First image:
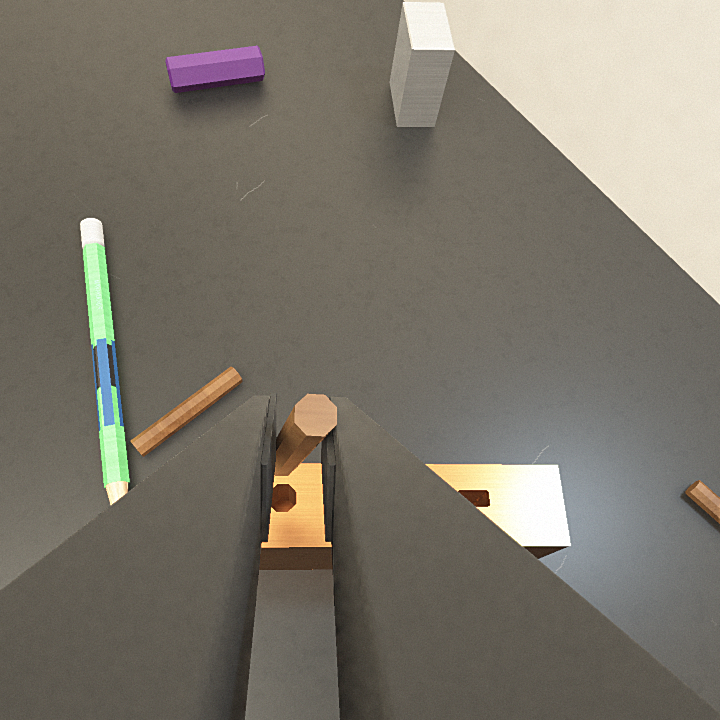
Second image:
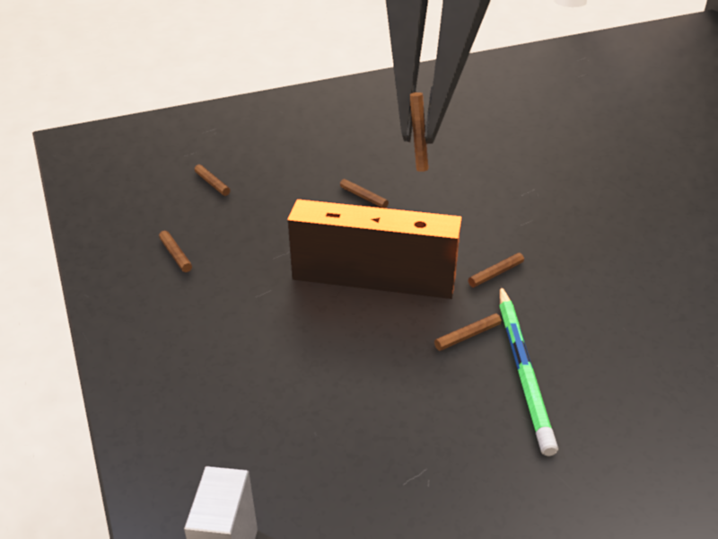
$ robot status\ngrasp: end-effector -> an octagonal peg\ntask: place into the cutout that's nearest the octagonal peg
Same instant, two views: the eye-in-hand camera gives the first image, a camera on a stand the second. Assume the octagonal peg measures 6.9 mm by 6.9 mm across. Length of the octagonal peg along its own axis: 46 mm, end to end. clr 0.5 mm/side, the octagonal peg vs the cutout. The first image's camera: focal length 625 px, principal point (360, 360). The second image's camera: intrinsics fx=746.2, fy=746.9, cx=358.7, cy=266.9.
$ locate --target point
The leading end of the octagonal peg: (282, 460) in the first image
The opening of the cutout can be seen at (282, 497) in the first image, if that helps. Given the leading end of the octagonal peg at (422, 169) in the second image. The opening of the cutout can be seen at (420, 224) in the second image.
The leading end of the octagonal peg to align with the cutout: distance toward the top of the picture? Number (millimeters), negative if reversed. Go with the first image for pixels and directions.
0.6

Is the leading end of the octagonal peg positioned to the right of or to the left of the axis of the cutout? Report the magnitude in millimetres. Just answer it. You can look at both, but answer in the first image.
right, 0.6 mm

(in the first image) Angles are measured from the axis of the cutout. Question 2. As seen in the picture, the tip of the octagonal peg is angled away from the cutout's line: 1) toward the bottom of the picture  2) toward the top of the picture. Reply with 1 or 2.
2

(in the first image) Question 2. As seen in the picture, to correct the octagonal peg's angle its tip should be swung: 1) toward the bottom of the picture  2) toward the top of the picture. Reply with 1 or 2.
1

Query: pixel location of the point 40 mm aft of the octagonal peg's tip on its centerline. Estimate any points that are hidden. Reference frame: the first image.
(310, 422)

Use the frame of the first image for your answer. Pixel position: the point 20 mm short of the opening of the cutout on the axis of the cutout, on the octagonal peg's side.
(281, 479)

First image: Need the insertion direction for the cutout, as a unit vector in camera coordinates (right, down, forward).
[-0.09, 0.43, 0.90]

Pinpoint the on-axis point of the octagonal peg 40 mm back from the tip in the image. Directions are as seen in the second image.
(417, 104)

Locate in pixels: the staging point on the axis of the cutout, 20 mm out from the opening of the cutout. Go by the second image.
(421, 197)

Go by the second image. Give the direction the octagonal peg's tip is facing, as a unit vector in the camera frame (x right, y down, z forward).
[0.12, 0.87, 0.48]

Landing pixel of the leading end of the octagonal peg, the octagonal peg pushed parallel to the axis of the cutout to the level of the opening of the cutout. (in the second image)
(419, 224)

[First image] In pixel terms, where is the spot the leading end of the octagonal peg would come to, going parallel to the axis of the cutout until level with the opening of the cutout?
(284, 500)
